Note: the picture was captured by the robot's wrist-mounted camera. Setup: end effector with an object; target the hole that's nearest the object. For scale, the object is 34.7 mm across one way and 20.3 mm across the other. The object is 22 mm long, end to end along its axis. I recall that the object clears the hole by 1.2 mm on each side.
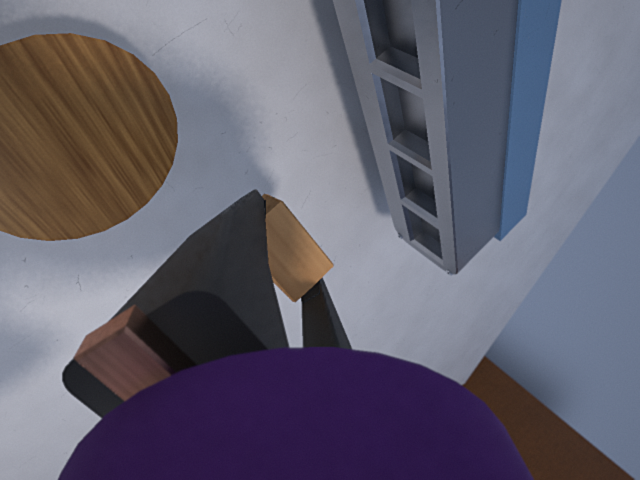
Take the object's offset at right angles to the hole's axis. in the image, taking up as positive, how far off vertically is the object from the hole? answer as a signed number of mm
-3 mm

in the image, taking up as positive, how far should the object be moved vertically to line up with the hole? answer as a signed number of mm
+3 mm

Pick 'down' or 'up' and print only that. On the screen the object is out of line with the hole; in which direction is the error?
down

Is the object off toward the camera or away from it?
away

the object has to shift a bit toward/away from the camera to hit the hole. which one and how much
toward, 4 mm

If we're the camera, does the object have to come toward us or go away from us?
toward us
